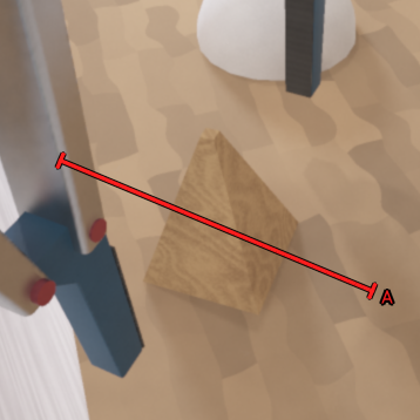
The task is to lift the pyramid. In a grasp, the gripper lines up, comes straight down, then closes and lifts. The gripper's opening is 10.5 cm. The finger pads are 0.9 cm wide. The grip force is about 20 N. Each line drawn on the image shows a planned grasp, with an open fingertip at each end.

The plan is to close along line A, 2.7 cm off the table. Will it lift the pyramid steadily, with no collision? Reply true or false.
true
